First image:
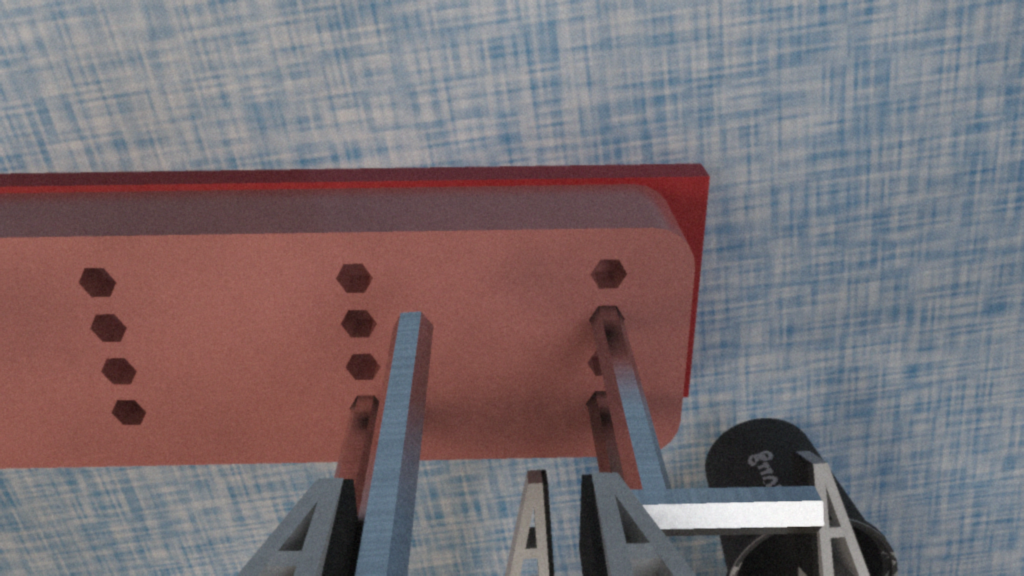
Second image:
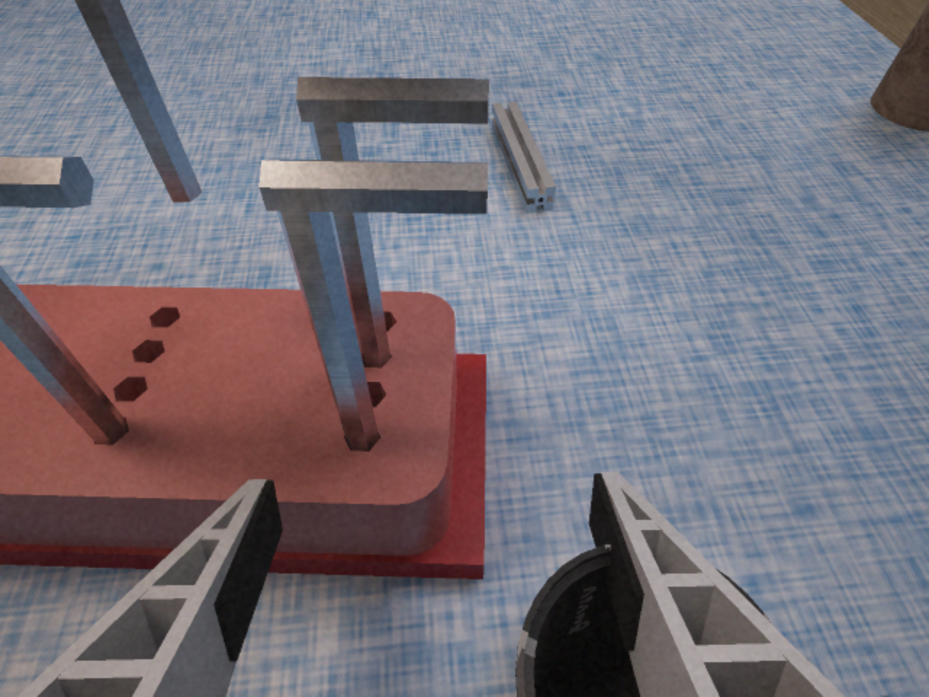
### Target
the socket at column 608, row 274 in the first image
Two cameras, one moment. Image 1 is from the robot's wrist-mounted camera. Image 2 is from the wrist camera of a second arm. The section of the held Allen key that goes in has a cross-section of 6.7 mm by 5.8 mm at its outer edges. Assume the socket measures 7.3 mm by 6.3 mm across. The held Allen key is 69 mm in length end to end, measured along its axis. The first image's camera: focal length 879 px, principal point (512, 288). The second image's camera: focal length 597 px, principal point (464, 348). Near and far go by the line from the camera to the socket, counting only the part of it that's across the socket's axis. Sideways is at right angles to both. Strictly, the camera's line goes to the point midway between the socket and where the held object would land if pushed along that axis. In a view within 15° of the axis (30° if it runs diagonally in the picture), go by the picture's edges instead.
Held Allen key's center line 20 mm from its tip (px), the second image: (142, 98)
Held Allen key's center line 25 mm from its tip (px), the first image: (400, 419)
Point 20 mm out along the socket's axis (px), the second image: (369, 254)
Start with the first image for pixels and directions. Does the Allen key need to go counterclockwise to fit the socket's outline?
No
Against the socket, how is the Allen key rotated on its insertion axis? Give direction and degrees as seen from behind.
Anticlockwise 4°
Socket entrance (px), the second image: (381, 321)
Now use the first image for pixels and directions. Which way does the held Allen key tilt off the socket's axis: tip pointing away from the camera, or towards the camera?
Towards
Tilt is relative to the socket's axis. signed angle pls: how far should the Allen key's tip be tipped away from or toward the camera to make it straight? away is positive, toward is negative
+2°
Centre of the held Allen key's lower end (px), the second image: (186, 194)
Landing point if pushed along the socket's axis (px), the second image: (232, 300)
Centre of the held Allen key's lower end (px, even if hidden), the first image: (413, 326)
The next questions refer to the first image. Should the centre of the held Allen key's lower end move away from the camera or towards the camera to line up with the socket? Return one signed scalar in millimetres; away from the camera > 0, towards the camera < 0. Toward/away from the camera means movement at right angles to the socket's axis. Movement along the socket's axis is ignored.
8
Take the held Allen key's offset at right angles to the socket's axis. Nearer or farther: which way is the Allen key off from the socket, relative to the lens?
Nearer
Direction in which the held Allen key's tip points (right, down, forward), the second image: [0.00, 0.61, 0.79]
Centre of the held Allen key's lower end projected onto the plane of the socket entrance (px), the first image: (425, 251)
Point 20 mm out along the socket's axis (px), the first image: (622, 323)
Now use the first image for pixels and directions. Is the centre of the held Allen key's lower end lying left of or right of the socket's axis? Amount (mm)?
35 mm left
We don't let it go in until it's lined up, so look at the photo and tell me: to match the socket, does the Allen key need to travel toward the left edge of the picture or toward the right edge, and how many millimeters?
Toward the right edge, 35 mm
